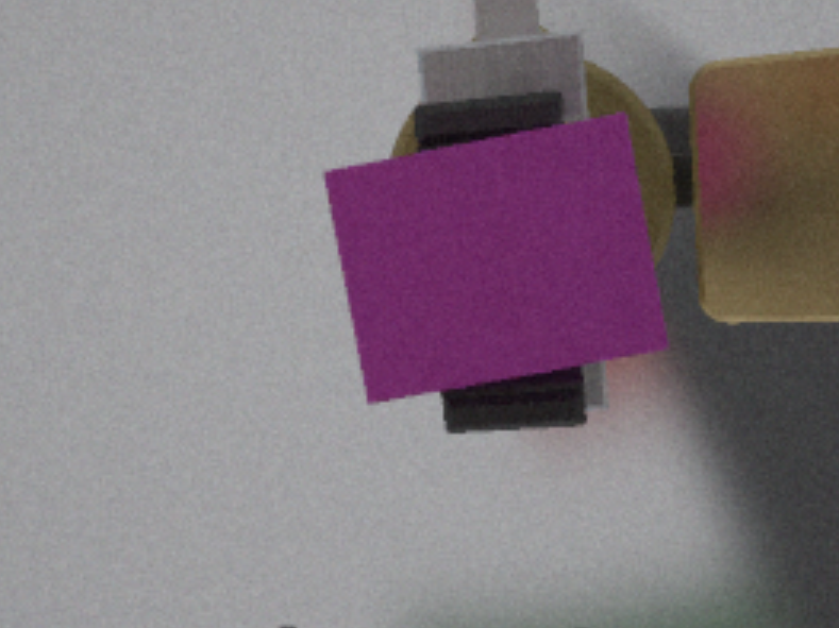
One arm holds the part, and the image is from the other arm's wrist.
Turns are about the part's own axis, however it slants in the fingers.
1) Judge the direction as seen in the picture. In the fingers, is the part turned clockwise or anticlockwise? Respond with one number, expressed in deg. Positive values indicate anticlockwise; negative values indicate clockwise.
5
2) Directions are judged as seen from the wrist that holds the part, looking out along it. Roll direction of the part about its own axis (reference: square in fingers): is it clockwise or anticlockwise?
clockwise
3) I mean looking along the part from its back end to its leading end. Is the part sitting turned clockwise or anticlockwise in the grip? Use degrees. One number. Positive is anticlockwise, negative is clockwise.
-5
